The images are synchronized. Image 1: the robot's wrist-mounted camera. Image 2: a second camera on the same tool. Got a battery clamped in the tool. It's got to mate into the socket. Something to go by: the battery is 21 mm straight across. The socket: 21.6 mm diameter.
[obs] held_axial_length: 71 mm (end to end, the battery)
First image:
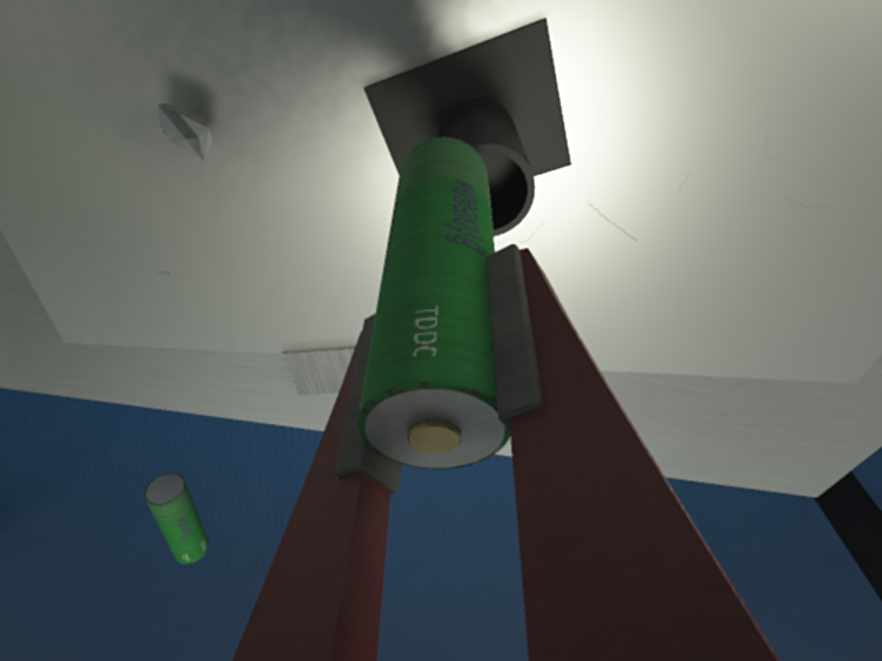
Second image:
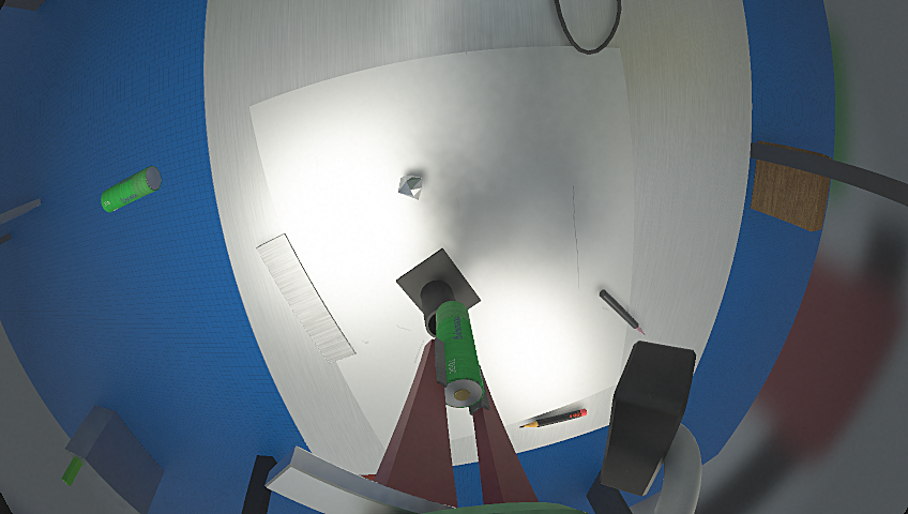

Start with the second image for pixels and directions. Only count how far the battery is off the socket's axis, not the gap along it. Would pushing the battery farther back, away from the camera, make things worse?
No

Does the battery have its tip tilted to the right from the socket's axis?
yes

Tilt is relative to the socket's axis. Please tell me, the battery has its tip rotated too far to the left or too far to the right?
Too far to the right.

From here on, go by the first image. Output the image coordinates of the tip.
(443, 180)

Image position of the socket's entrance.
(486, 194)

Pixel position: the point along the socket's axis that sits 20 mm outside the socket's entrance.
(492, 230)

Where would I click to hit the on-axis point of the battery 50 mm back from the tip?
(438, 328)

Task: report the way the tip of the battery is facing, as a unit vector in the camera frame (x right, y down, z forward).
[0.02, -0.71, 0.71]

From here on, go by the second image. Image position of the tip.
(452, 314)

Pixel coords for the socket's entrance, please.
(444, 324)

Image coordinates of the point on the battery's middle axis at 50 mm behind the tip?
(458, 366)

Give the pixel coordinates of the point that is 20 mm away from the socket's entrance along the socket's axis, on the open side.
(448, 341)

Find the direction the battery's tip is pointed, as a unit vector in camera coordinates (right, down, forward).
[-0.08, -0.36, 0.93]

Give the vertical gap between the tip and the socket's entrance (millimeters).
8.6 mm

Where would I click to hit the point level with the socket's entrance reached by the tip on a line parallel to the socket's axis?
(450, 307)

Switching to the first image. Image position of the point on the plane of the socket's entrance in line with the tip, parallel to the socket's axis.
(443, 166)
